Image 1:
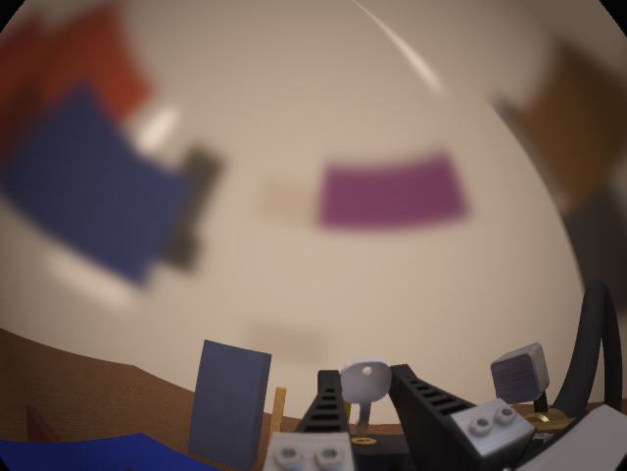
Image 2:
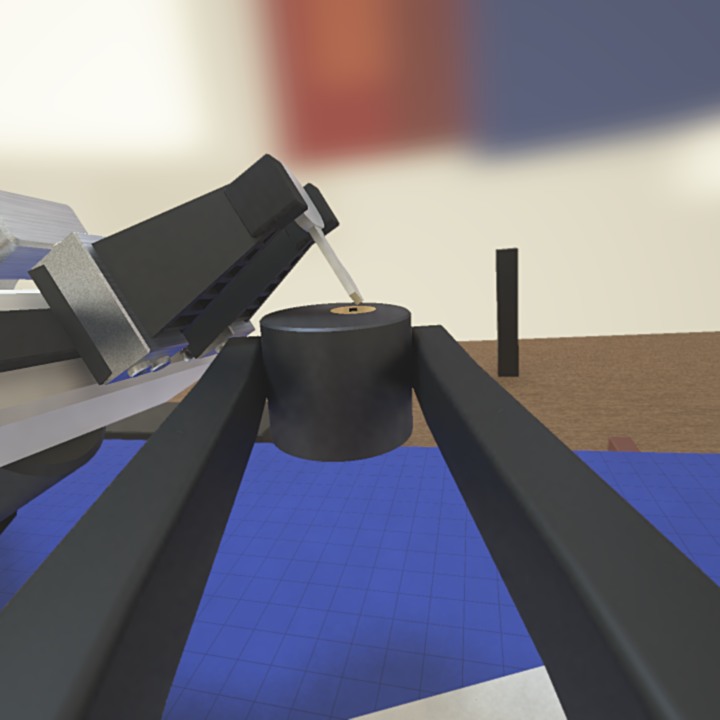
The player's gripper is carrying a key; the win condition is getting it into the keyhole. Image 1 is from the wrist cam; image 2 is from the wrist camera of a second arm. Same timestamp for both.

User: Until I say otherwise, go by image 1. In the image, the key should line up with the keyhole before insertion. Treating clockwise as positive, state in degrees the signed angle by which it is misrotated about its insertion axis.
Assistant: +12°
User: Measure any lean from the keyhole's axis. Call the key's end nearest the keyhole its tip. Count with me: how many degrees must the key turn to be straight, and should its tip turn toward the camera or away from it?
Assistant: 32 degrees, toward the camera.
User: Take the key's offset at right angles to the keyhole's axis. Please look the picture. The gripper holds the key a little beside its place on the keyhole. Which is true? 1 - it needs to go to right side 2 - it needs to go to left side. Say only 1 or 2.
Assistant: 1
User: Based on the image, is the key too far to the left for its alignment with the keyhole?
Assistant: Yes
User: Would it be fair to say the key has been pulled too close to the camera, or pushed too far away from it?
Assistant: pushed
